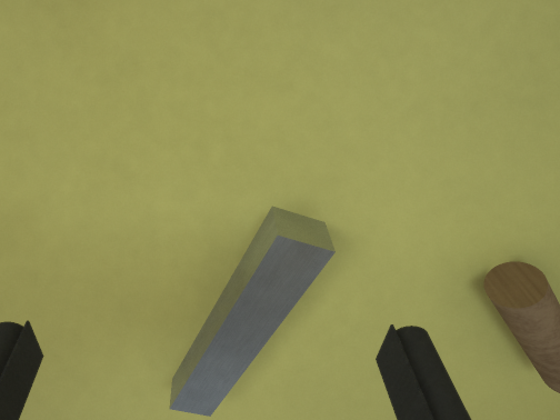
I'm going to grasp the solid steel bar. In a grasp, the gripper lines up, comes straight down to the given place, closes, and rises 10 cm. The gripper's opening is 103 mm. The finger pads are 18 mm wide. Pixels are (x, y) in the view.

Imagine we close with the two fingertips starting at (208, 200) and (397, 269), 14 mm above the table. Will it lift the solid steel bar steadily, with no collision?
No
